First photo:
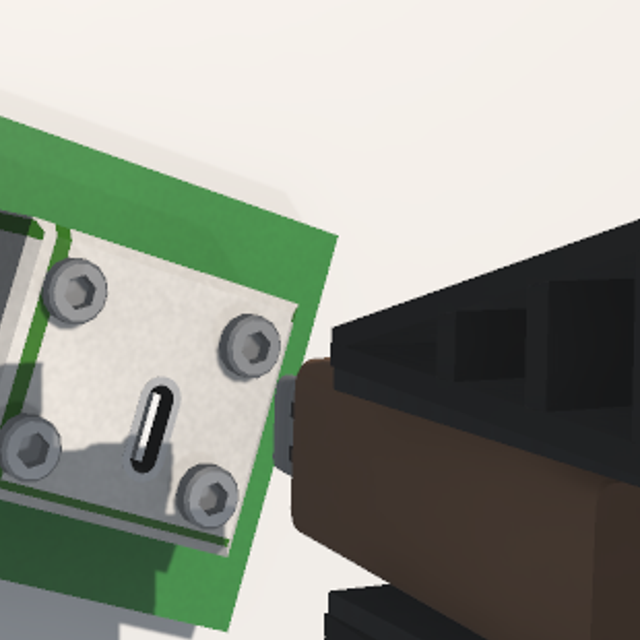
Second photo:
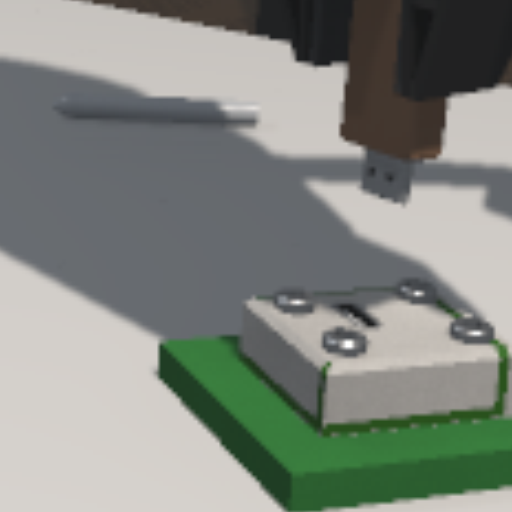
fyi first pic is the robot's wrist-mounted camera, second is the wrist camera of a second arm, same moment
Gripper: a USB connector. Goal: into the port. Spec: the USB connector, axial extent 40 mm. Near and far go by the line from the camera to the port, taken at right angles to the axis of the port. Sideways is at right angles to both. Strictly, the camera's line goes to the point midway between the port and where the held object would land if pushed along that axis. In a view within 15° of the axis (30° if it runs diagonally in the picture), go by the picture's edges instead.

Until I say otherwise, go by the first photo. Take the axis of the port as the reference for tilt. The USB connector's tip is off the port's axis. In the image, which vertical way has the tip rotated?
Up
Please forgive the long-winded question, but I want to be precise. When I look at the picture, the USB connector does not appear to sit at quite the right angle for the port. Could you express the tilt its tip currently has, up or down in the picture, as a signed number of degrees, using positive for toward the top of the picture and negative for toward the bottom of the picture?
+2°
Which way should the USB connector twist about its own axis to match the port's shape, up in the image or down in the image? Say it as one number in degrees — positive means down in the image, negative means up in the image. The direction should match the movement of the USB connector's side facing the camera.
-17
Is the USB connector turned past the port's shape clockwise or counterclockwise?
counterclockwise
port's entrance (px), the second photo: [356, 315]
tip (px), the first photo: [285, 422]
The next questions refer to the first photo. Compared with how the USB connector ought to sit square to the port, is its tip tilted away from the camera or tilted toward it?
Away from the camera
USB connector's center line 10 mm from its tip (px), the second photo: [392, 127]
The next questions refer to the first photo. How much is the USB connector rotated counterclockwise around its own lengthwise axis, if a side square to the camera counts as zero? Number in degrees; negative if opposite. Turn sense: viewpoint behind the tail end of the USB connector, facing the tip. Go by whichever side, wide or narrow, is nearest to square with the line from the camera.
24
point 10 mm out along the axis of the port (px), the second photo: [362, 249]
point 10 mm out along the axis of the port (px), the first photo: [206, 453]
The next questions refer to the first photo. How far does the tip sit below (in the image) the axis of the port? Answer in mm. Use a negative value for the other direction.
-5.1
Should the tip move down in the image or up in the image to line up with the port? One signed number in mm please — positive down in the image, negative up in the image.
5.1
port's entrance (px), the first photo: [151, 429]
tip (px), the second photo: [384, 196]
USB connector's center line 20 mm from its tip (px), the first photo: [432, 488]
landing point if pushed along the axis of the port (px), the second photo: [372, 328]
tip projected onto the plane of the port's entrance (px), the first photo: [168, 379]
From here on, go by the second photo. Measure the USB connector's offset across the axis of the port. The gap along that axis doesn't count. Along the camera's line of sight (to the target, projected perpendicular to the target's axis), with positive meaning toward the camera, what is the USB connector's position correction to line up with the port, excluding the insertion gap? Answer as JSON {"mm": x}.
{"mm": -4.5}
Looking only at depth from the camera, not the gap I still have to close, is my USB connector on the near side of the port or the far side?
It's on the near side.
